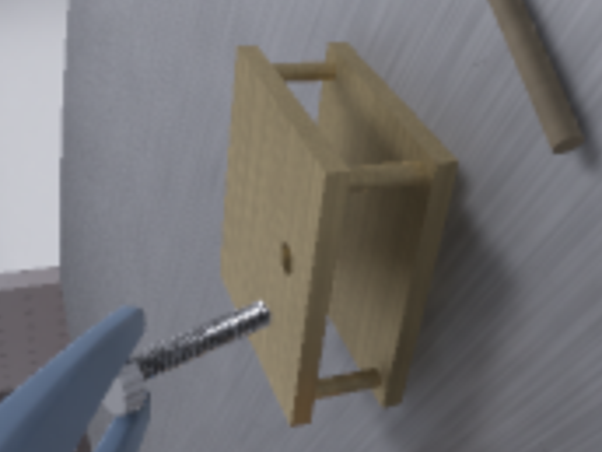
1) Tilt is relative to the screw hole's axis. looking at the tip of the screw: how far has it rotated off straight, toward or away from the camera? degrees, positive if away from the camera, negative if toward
+17°
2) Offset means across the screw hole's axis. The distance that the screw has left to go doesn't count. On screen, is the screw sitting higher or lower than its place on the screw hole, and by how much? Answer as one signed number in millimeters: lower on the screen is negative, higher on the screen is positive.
-10.8 mm
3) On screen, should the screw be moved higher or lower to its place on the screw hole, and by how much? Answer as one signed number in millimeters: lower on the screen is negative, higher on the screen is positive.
+10.8 mm
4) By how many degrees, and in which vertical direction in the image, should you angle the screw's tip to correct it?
12° down
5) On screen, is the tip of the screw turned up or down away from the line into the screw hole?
up
